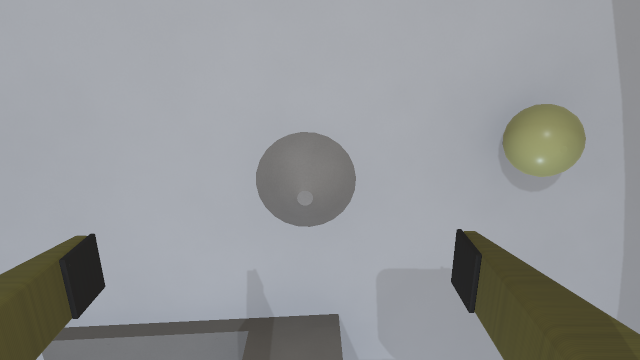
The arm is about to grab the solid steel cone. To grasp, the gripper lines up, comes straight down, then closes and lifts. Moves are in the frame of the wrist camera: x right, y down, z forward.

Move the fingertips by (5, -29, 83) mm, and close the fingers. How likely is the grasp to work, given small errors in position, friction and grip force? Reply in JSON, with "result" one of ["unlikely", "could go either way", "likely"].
{"result": "unlikely"}
